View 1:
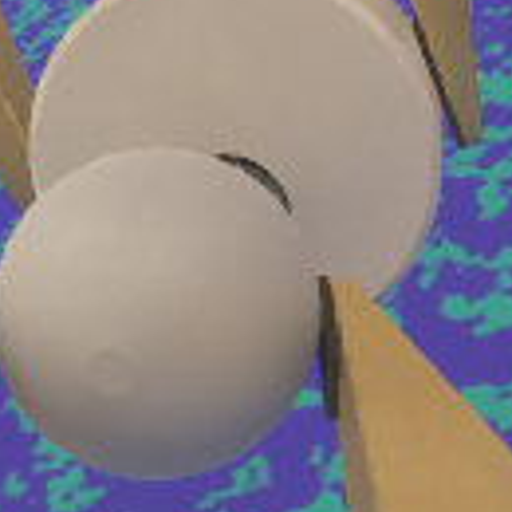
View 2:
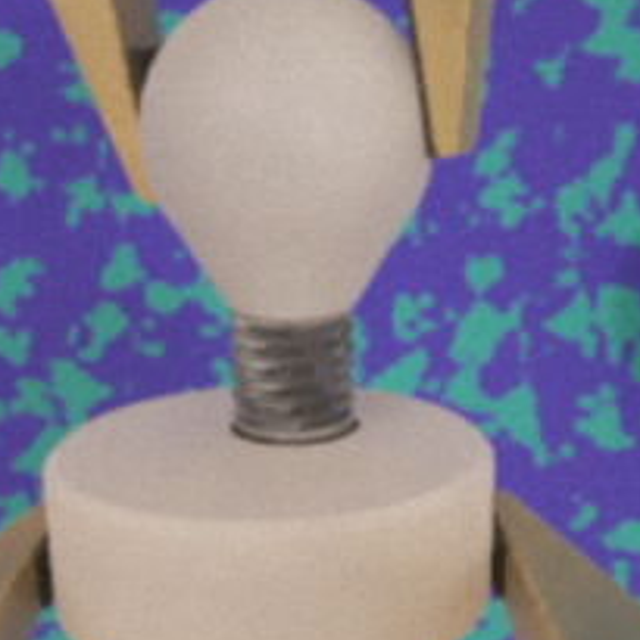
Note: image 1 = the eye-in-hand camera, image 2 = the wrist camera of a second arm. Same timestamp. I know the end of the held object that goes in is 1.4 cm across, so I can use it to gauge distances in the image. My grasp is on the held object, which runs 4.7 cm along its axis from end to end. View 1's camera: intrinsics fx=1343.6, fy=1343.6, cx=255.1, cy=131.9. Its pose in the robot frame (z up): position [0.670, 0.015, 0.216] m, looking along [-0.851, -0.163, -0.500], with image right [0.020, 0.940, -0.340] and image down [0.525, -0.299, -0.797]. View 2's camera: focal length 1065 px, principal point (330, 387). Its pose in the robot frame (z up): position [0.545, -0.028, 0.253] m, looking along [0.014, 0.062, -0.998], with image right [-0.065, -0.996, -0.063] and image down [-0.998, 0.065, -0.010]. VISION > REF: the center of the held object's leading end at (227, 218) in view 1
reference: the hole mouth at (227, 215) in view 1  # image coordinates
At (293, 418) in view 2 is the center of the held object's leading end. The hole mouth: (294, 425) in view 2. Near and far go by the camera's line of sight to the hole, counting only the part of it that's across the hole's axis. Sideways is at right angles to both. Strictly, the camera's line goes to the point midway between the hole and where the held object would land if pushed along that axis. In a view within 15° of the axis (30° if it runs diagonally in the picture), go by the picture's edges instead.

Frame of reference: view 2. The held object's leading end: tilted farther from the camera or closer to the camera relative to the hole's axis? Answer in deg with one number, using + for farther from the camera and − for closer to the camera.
+6
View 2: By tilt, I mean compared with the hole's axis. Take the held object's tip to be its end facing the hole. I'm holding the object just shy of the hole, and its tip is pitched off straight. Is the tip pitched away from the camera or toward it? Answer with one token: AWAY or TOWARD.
AWAY
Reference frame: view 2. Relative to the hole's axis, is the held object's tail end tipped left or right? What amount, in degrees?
0°
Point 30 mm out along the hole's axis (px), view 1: (177, 329)
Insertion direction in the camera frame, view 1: [0.14, -0.30, 0.94]
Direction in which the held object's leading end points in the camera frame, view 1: [0.18, -0.21, 0.96]
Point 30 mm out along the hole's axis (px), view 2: (287, 155)
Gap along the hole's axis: 0.8 mm
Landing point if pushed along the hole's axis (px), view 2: (294, 425)
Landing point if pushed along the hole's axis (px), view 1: (228, 215)
